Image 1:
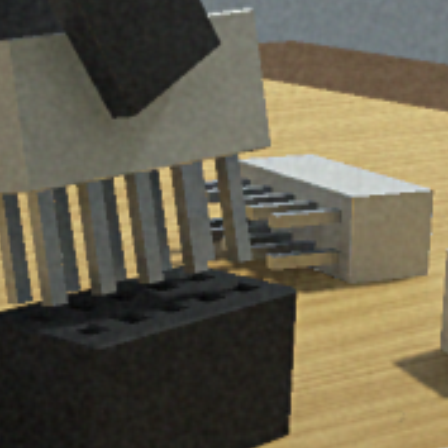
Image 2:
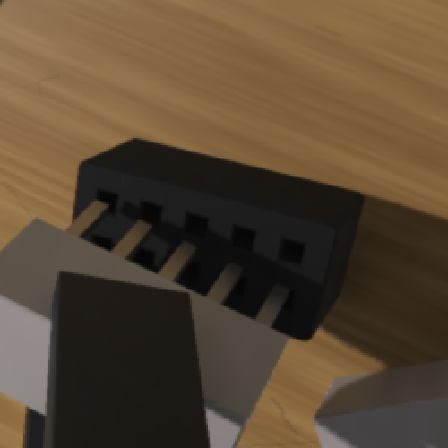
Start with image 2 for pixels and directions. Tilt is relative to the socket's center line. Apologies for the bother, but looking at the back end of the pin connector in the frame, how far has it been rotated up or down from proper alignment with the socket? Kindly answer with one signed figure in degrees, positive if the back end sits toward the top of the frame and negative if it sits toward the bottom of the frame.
-12°
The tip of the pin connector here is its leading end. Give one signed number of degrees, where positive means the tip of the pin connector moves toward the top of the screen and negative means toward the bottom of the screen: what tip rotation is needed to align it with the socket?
-12
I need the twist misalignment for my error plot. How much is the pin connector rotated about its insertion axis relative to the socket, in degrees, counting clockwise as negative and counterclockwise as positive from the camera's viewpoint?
-11°
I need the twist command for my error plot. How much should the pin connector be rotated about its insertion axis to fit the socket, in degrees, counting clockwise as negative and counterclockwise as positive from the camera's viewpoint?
11°
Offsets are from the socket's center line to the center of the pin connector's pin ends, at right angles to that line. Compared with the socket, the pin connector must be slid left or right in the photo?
Right
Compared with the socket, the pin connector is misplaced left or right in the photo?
Left
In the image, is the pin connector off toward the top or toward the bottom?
Bottom
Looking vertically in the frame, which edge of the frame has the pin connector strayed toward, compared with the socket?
The bottom edge
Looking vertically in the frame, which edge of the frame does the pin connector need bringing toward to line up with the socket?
The top edge
